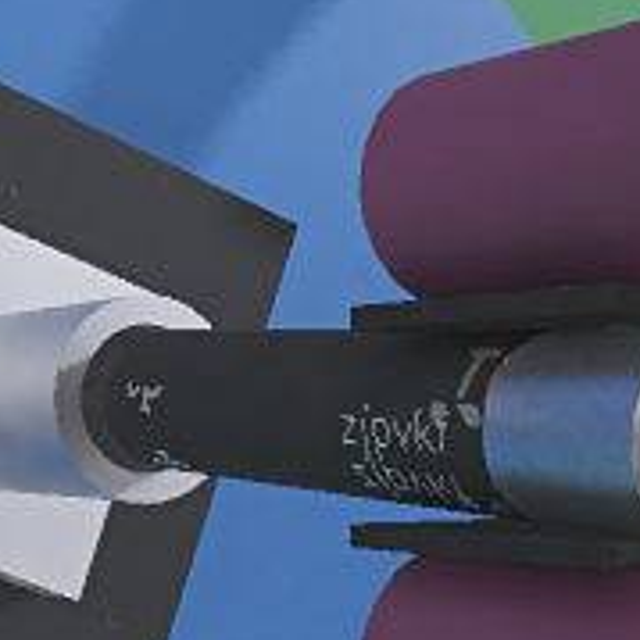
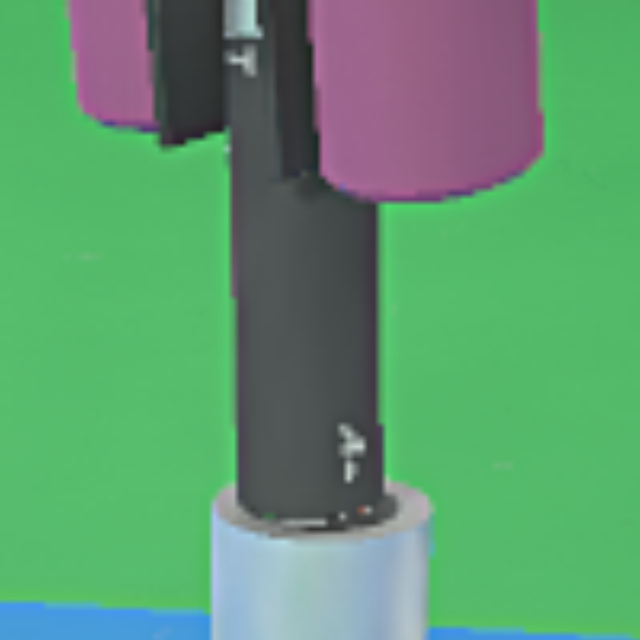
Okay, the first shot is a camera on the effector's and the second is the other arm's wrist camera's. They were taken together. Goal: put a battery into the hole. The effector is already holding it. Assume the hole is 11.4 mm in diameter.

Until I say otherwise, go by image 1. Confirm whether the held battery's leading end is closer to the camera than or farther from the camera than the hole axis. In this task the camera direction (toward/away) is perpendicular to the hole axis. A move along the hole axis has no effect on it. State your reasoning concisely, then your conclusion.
Image 1: tip at (163, 398), hole at (146, 398)
Image 2: tip at (309, 503), hole at (321, 505)
Let g be the gap along the axis, d the offset away from image 1's camera, and s the offset downward in image 1
s ≈ 0.0 mm
In image 1 it looks 1.2 mm out along the axis: 0.56 g + 0.83 d = 1.2
In image 2 it looks 0.2 mm out along the axis: 0.94 g - 0.23 d + 0.24 s = 0.2
Solving: g = 0.5 mm, d = 1.1 mm
Answer: Farther
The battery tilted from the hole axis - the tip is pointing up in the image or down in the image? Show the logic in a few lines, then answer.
Tip at (163, 398)
30 mm back along its center line: (485, 421)
If it were straight, that would be at (485, 389)
The difference has a component of 32.7 px down in the image
At about 17.78 px/mm, that's 32.7 / 17.78 = 1.8 mm
Its rear end leans asin(1.8 / 30) = 3° that way, so its tip points up in the image
Answer: Up
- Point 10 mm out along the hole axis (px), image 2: (325, 375)
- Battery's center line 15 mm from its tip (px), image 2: (306, 303)
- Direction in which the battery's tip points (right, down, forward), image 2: [0.07, 0.95, 0.32]
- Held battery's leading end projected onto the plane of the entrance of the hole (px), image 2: (309, 508)
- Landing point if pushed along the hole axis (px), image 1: (160, 398)
